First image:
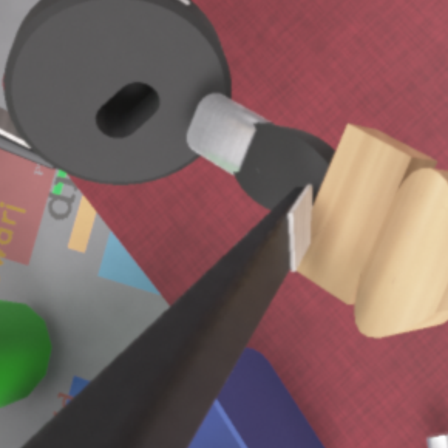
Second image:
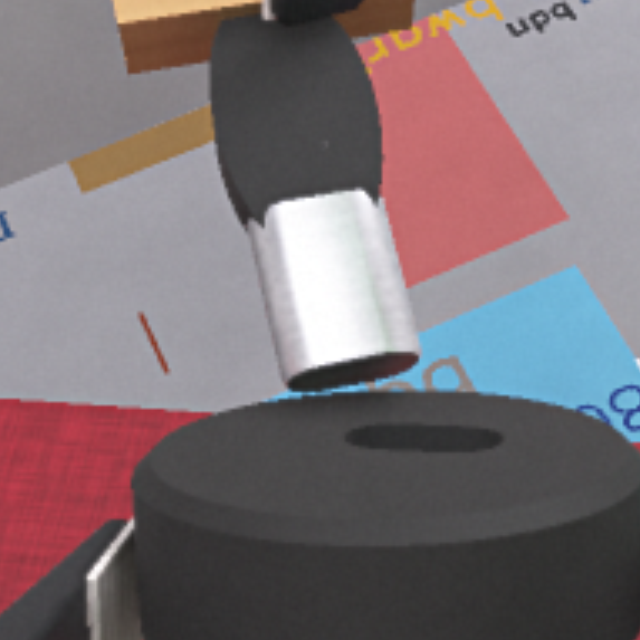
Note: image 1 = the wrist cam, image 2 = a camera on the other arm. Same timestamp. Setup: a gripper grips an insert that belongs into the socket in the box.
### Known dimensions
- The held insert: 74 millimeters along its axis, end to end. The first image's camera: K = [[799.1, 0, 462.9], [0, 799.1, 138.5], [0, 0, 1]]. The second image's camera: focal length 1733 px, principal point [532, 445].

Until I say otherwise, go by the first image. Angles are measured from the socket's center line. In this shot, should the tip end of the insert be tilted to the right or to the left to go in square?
It should be tilted to the right.

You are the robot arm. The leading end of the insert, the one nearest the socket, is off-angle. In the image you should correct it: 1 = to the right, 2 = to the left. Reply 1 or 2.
1

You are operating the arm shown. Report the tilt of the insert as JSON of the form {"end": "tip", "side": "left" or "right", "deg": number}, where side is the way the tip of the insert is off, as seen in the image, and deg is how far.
{"end": "tip", "side": "left", "deg": 33}

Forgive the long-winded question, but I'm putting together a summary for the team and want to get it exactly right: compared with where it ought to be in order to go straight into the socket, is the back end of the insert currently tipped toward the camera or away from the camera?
Away

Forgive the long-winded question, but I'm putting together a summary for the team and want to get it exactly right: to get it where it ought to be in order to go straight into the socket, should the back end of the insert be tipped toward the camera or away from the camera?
Toward

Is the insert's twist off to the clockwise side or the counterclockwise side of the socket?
counterclockwise

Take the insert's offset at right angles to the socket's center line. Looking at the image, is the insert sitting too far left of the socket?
No

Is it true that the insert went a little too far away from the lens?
Yes

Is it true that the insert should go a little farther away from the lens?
No
